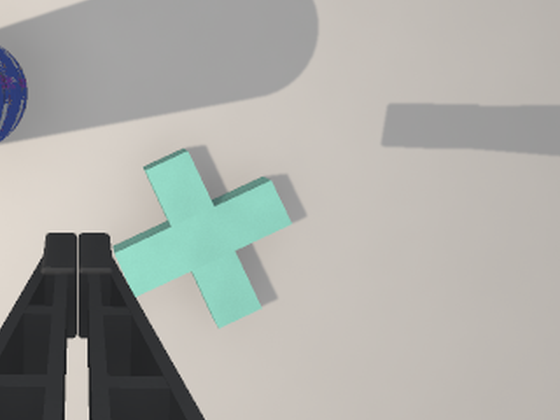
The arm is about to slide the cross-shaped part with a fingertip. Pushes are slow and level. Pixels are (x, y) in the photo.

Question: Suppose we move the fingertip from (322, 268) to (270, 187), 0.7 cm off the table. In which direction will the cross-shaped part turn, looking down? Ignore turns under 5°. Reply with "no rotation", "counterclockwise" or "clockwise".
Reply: counterclockwise
